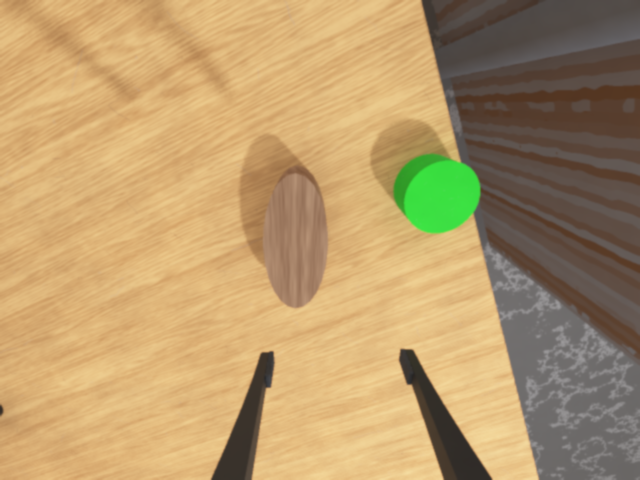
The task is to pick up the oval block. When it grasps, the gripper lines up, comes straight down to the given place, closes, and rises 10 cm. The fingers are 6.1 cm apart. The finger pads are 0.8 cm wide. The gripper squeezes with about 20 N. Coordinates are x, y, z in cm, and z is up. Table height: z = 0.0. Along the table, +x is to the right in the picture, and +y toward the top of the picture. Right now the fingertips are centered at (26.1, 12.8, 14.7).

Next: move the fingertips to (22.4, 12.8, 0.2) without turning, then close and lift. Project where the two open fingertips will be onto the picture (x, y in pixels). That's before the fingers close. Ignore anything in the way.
(253, 235) and (318, 235)

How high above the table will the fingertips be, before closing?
0.2 cm

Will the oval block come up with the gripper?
No.
